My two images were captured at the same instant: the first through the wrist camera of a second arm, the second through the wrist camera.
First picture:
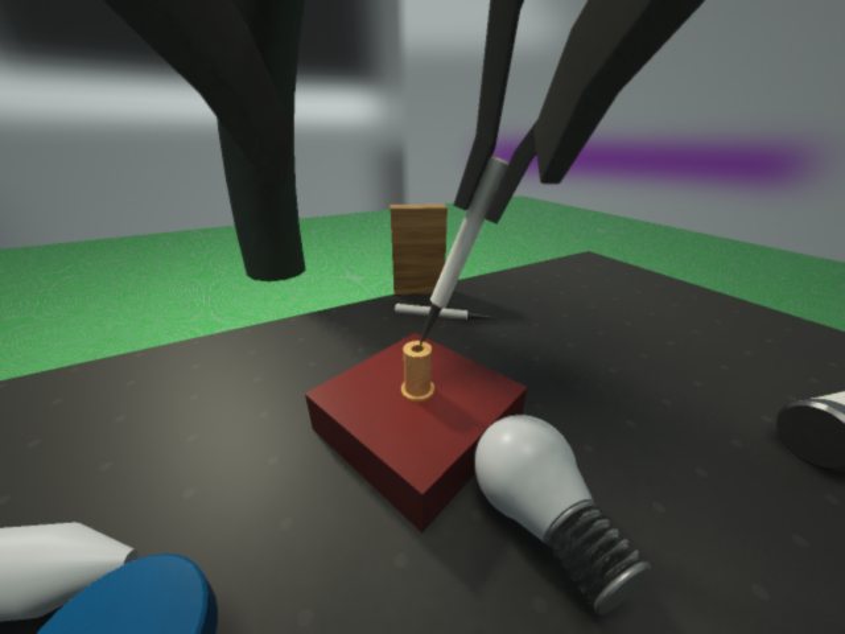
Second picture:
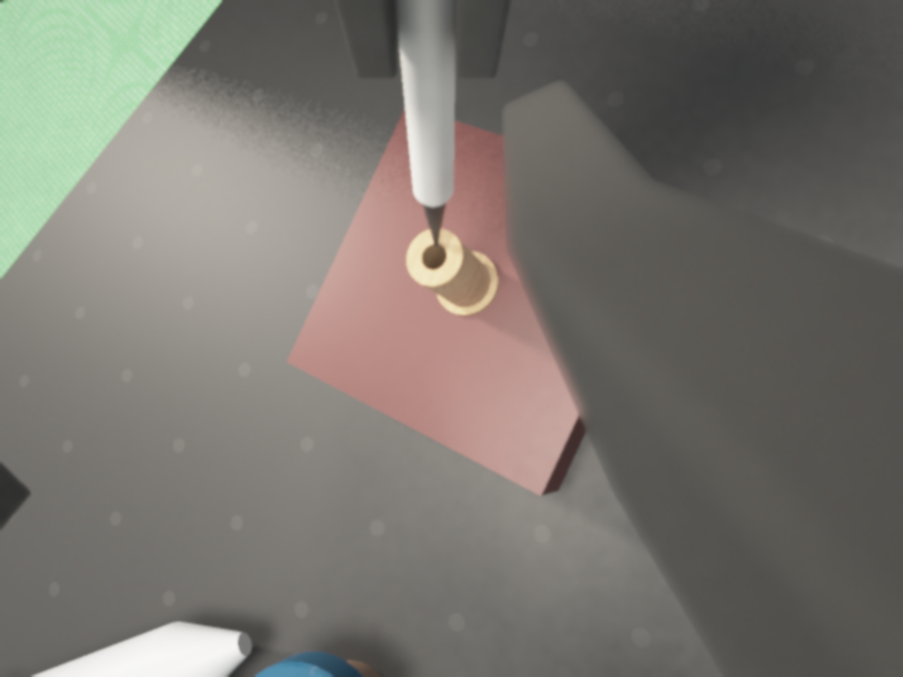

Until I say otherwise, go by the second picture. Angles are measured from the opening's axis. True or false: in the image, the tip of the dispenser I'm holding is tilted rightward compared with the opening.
False
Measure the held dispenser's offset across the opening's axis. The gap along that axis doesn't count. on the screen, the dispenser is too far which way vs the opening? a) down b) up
b
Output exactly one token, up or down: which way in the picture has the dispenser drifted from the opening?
up
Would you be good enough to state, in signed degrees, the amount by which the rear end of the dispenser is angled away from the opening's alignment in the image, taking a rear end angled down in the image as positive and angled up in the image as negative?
-8°
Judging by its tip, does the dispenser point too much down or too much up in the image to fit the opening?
down
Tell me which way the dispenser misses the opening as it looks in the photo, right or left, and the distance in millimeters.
Right, 0.6 millimeters
